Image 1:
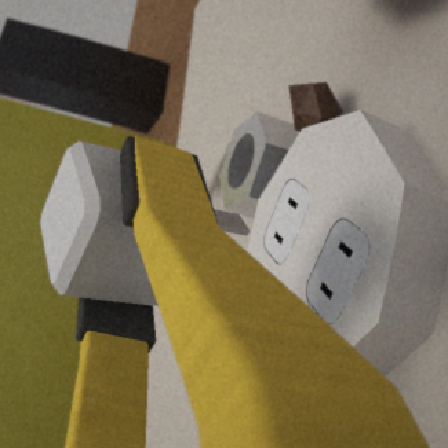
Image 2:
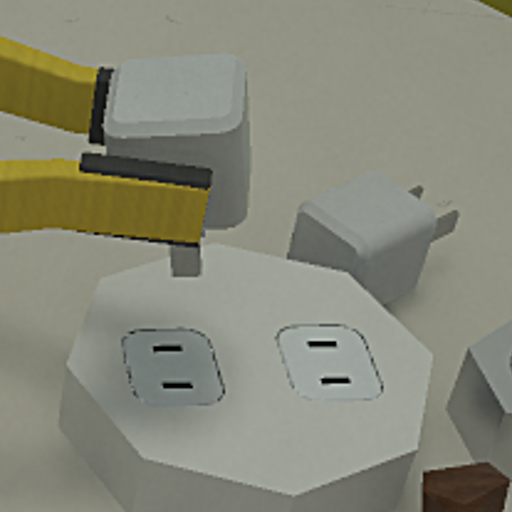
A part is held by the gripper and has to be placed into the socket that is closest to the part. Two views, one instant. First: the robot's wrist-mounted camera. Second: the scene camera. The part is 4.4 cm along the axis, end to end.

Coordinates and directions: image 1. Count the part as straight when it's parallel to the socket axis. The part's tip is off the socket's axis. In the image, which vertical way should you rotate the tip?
Down
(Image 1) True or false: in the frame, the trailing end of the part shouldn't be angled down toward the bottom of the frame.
True
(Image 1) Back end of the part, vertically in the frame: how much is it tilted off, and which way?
3°, down
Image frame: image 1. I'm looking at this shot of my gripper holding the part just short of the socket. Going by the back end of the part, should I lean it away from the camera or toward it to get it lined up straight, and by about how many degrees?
Away from the camera, 13°
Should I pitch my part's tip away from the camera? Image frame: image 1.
No.
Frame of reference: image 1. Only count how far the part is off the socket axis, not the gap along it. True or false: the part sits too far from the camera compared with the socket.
False
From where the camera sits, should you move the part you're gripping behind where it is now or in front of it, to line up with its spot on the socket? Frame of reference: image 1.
Behind
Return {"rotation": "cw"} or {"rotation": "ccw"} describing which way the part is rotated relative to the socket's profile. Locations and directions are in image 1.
{"rotation": "cw"}
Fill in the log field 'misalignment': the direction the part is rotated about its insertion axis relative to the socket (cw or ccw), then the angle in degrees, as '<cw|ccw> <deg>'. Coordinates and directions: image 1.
cw 15
